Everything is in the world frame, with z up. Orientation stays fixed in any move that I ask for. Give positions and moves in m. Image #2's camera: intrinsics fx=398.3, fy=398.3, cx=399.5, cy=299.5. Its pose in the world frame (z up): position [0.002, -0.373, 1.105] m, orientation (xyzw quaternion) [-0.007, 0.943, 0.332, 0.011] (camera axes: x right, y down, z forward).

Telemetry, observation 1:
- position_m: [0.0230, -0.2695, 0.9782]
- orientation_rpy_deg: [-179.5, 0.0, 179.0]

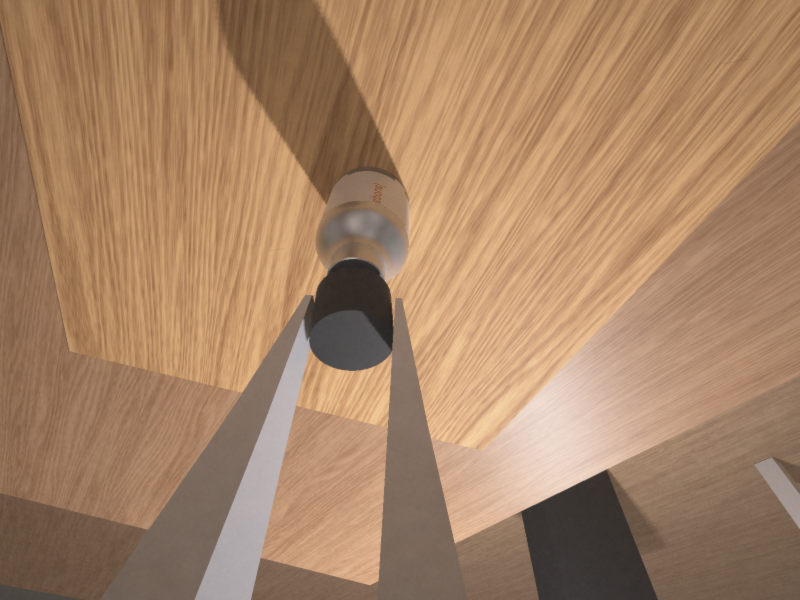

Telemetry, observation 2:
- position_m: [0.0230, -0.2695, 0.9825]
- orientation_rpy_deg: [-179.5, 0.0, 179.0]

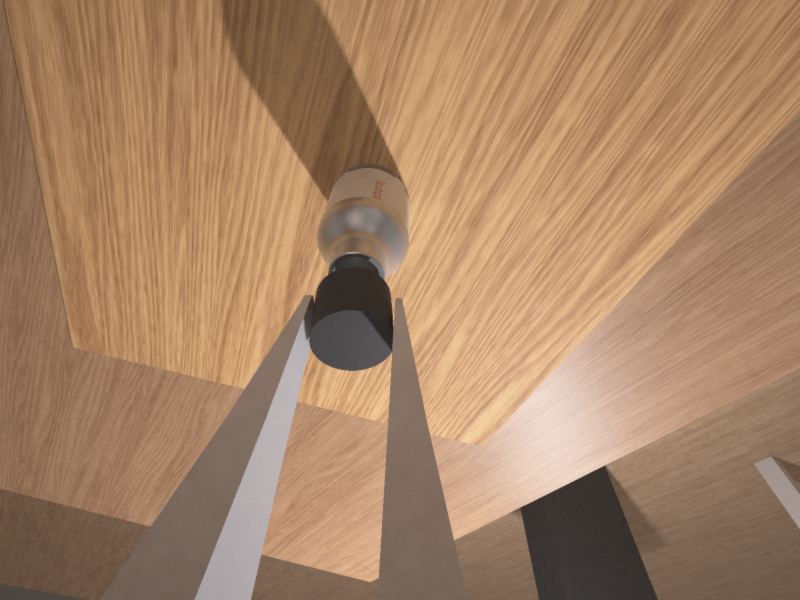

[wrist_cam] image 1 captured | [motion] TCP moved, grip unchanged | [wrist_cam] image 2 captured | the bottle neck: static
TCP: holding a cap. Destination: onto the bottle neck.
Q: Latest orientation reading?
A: [-179.5, 0.0, 179.0]
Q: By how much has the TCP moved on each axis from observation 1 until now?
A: [0.0000, 0.0000, 0.0043]
